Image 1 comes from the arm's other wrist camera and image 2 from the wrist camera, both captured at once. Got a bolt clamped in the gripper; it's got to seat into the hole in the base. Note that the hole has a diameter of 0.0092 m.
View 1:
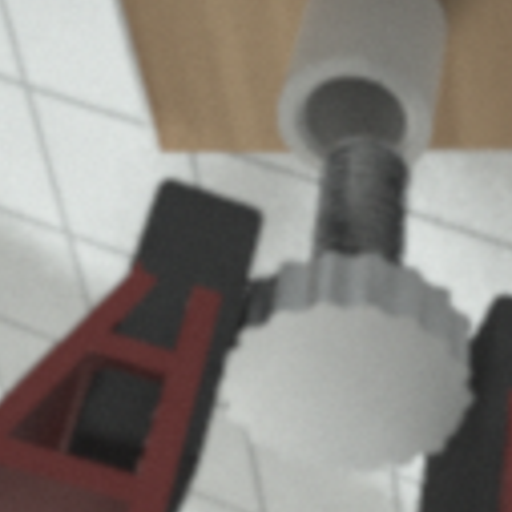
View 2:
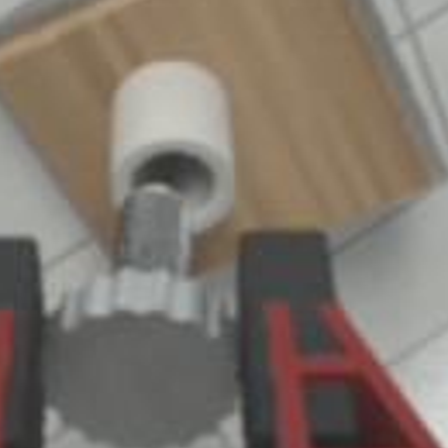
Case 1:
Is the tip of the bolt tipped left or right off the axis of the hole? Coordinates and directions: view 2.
right
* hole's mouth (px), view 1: (354, 123)
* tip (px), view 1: (365, 170)
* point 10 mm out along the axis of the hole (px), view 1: (338, 195)
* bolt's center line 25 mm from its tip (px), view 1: (346, 386)
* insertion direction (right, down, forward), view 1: [0.06, -0.71, 0.70]
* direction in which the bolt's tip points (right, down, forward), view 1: [0.00, -0.73, 0.68]
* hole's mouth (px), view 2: (173, 189)
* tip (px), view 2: (156, 213)
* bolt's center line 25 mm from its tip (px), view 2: (139, 379)
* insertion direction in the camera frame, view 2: [-0.01, -0.68, 0.74]
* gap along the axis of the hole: 4.9 mm
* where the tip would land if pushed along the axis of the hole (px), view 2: (155, 185)
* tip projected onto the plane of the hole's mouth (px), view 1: (372, 136)
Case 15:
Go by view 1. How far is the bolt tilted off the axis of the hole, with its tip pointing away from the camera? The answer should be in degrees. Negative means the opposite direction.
-1
